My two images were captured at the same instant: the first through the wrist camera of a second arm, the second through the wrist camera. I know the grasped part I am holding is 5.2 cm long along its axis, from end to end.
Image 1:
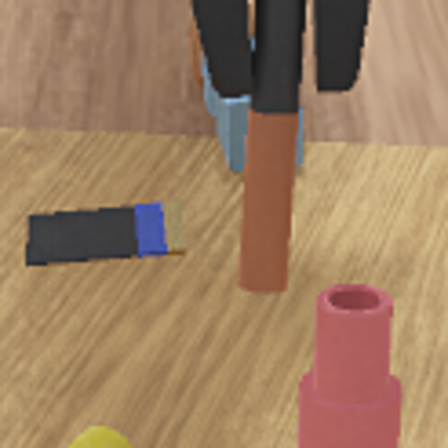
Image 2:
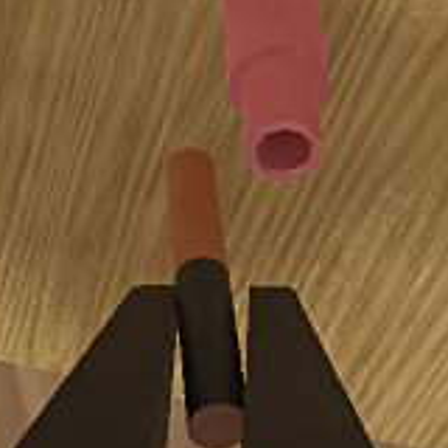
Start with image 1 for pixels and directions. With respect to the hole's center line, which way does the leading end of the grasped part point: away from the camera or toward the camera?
Toward
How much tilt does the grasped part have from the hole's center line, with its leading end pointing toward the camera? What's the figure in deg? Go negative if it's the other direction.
10
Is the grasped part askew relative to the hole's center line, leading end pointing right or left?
Left
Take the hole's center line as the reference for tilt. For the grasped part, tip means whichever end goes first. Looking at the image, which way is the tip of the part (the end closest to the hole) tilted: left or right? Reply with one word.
left
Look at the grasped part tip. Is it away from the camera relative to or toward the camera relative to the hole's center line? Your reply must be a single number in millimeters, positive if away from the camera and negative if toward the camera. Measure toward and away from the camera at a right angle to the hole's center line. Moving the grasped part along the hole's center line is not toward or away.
-1.9
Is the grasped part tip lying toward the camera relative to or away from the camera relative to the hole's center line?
Toward
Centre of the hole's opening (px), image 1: (354, 298)
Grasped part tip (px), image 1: (262, 286)
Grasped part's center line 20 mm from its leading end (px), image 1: (271, 146)
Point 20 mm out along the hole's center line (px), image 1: (360, 165)
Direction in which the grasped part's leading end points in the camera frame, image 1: [-0.07, 0.96, 0.27]
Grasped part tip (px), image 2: (189, 169)
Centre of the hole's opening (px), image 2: (284, 152)
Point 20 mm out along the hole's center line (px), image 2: (293, 256)
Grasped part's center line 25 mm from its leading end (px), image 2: (202, 279)
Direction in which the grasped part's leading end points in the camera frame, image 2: [-0.12, -0.64, 0.76]
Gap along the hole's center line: 2.2 mm
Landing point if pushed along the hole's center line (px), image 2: (189, 159)
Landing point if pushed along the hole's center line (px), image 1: (261, 300)
